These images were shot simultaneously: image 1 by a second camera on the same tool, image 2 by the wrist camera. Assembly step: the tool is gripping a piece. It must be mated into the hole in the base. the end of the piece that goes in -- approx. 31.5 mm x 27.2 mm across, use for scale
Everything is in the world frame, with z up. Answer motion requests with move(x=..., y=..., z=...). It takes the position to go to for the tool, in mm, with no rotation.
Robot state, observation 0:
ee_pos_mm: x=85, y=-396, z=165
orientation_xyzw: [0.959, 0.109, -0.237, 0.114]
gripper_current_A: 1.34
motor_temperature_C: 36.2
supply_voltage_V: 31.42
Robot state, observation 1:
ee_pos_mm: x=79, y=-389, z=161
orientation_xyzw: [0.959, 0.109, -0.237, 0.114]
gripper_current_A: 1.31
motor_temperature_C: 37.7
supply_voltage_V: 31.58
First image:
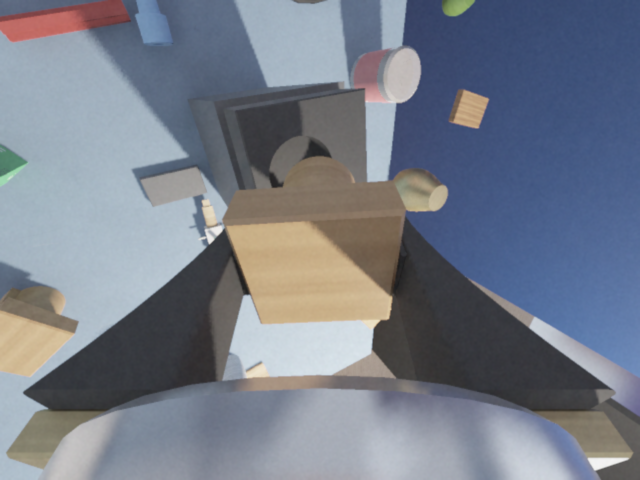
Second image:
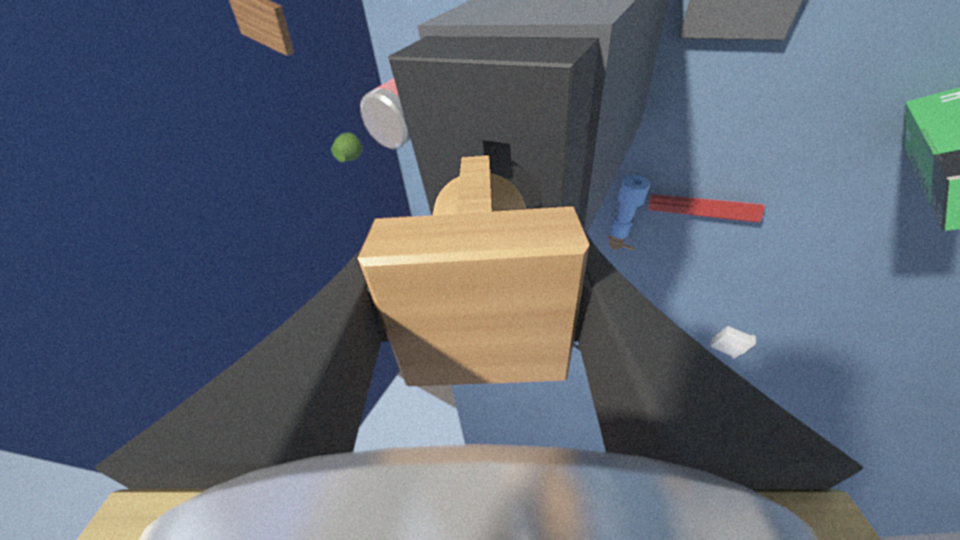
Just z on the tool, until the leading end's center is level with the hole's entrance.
move(x=79, y=-389, z=147)
